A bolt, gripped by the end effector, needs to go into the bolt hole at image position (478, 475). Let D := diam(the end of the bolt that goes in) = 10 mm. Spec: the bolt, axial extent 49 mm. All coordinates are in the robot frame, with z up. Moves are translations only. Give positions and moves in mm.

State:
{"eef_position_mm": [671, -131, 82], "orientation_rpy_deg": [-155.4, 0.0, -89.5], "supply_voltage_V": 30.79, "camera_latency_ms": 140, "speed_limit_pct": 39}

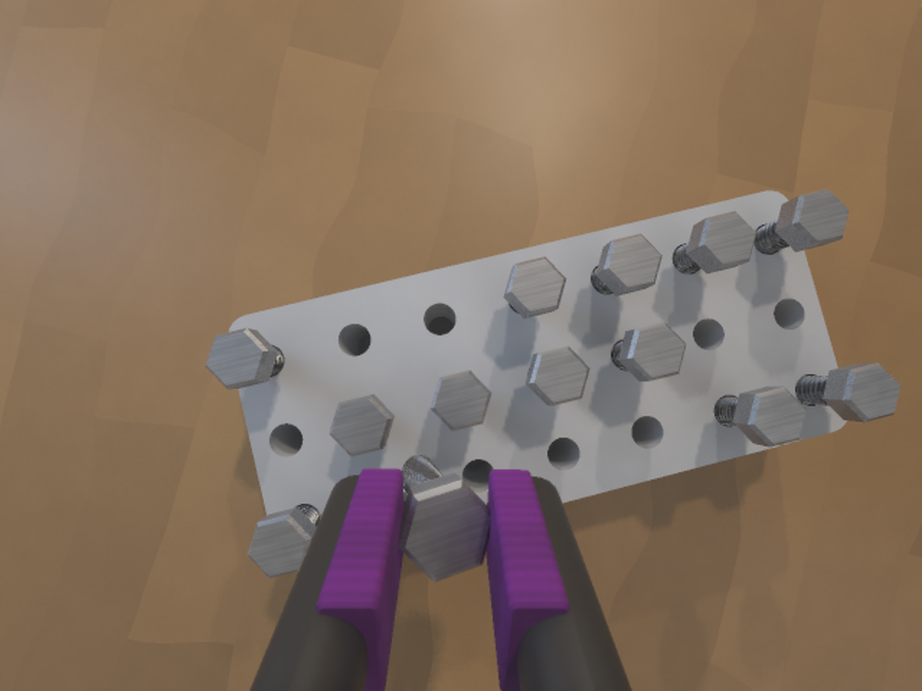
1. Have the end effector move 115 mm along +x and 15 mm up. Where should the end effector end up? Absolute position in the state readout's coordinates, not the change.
[786, -131, 97]
